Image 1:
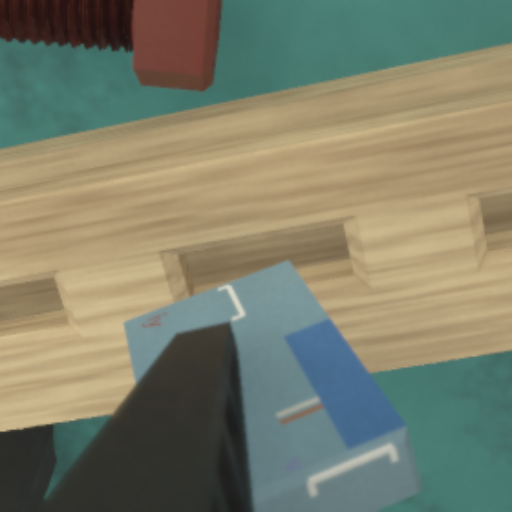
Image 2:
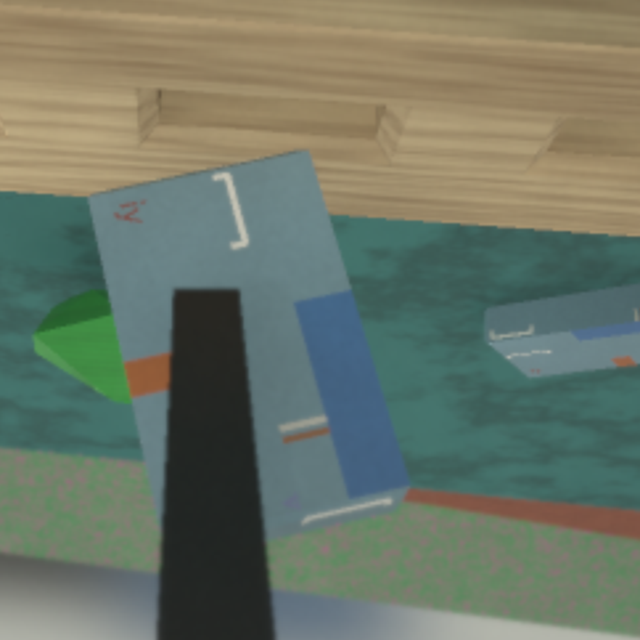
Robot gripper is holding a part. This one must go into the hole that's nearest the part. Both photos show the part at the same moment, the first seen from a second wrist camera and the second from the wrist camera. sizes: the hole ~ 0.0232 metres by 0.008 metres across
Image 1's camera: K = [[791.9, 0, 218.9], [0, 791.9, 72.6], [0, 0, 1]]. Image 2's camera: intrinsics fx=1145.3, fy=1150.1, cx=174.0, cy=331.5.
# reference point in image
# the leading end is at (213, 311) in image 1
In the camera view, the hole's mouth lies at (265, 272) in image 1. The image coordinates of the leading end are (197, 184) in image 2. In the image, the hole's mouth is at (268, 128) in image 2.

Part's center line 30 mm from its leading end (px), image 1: (281, 468)
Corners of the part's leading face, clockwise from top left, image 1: (129, 322), (282, 264), (293, 301), (143, 359)
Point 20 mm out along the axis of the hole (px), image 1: (264, 367)
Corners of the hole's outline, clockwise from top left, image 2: (156, 99), (388, 115), (375, 155), (156, 139)
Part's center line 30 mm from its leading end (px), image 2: (270, 467)
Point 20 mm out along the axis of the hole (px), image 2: (258, 309)
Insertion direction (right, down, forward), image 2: [0.08, -0.94, 0.35]
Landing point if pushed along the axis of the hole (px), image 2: (202, 124)
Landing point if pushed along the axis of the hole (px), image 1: (217, 282)

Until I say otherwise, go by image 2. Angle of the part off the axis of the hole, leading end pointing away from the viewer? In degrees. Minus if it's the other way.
2

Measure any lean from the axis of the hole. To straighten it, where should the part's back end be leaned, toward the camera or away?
It should be leaned away from the camera.

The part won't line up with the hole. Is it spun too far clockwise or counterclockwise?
It's spun 2° too far counterclockwise.

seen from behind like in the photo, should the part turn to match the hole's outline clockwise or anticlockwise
clockwise

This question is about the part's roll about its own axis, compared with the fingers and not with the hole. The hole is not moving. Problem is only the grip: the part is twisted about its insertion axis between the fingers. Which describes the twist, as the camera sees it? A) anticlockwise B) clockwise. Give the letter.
A

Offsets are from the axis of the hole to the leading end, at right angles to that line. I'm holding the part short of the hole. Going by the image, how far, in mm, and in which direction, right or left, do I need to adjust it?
6.8 mm, right

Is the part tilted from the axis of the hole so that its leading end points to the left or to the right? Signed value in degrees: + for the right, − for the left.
-17
